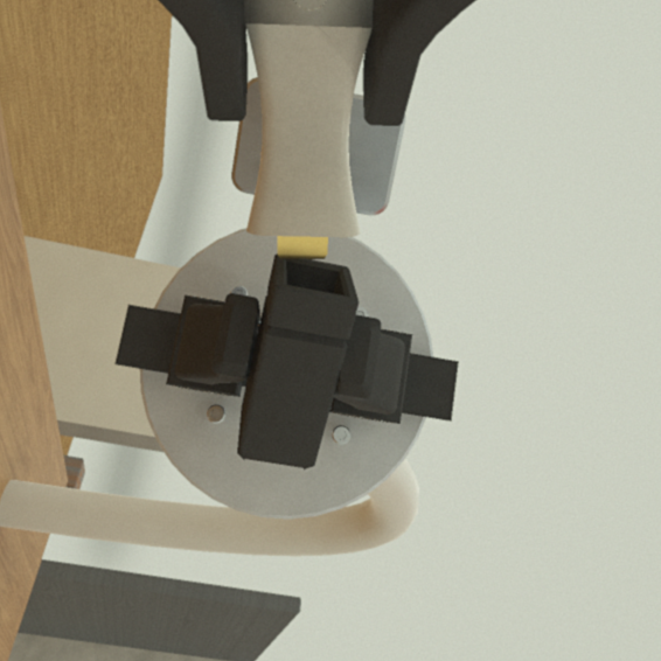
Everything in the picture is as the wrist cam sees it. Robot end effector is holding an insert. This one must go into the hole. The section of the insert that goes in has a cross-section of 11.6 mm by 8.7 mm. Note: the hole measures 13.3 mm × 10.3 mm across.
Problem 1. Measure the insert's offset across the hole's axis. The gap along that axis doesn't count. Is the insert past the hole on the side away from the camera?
Yes
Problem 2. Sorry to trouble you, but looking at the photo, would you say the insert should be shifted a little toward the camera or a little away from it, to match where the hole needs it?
toward
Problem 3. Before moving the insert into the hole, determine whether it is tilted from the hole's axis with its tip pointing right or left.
Right
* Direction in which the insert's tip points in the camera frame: [-0.03, 0.94, 0.34]
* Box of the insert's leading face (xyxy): [279, 240, 324, 259]
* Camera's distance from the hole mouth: 12.1 cm
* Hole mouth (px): (315, 275)
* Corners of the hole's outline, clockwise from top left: (286, 257), (339, 268), (346, 294), (287, 283)
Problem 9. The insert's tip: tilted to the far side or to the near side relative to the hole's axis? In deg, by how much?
1° to the far side
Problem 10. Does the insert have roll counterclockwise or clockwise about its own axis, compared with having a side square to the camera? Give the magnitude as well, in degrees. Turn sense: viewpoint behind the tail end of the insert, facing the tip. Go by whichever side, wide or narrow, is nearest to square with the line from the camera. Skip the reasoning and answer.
1° counterclockwise
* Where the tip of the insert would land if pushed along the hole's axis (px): (297, 268)
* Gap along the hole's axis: 3.7 mm
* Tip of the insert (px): (301, 249)
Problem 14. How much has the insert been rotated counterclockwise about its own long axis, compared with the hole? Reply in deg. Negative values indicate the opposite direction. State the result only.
-1
